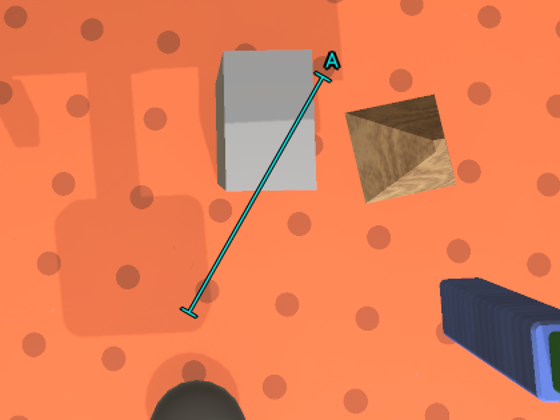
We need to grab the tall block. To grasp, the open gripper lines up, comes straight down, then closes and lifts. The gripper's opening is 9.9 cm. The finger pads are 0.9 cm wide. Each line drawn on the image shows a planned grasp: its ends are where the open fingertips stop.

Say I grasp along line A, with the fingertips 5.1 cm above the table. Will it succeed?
No.
